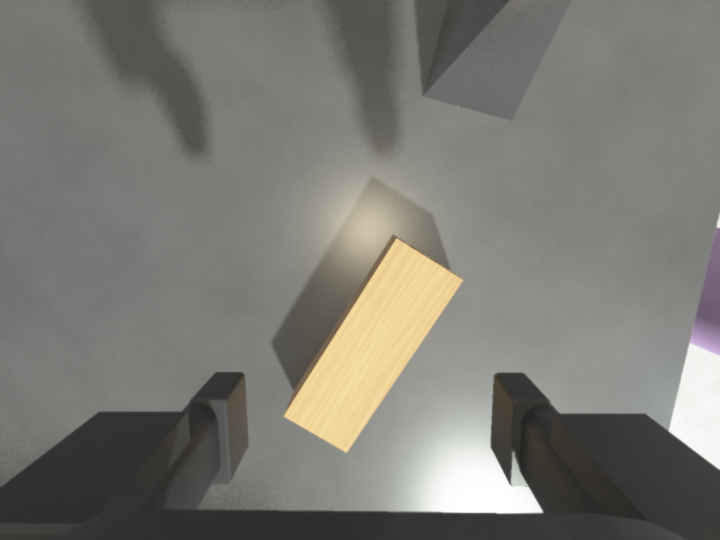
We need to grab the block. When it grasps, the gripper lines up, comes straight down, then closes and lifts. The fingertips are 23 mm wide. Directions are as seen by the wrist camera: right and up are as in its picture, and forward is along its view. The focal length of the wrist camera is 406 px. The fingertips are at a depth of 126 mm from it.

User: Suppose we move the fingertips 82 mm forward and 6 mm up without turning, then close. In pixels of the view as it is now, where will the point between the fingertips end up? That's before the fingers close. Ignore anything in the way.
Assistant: (365, 344)

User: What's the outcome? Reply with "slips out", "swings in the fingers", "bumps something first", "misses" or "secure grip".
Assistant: secure grip

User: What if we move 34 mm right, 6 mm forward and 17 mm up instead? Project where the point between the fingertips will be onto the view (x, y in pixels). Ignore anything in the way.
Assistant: (473, 351)

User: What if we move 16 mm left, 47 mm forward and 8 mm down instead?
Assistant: (329, 391)

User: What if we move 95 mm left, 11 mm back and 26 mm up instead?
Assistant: (35, 332)
